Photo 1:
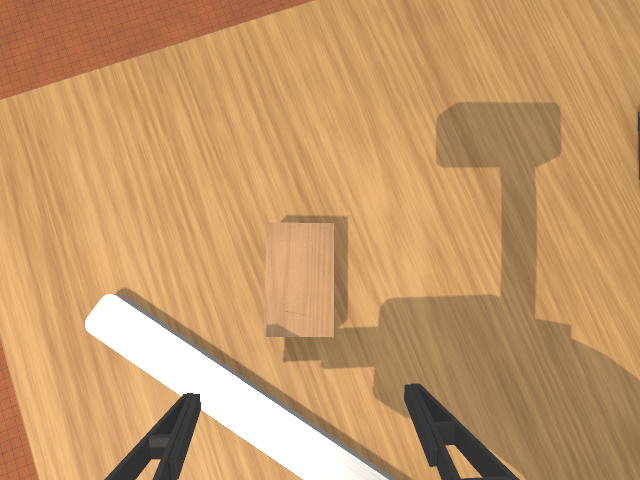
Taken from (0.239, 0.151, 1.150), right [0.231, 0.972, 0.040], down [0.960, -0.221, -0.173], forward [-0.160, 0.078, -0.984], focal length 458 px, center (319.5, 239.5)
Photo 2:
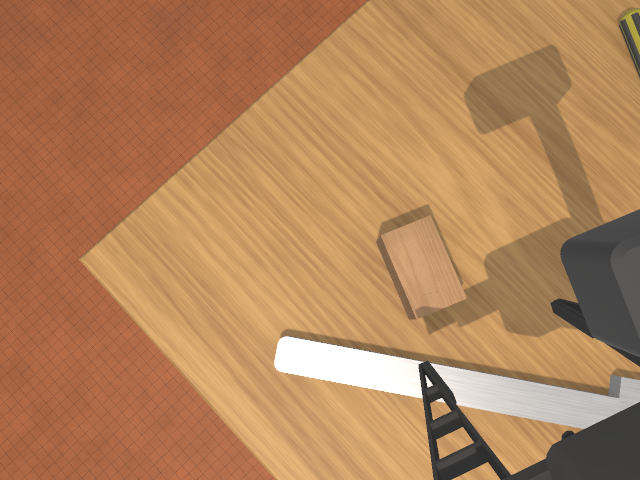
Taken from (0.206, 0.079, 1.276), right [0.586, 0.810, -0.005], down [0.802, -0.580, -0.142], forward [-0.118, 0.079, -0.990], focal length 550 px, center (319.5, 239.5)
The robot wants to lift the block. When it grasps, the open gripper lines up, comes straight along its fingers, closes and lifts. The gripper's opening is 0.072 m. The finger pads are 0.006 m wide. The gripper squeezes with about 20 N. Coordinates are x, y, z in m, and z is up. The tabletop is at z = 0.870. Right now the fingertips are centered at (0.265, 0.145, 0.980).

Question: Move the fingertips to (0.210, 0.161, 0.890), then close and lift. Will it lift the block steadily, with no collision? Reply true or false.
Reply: true

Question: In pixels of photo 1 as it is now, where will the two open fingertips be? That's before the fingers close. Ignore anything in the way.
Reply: (243, 268) and (370, 265)

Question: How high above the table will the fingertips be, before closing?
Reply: 0.020 m

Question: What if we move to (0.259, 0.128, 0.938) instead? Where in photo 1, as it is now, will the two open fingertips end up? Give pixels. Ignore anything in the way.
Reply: (179, 379) and (342, 373)

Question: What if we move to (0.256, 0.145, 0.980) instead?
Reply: (196, 374) and (397, 366)

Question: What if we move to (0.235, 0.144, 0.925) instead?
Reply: (210, 318) and (359, 313)
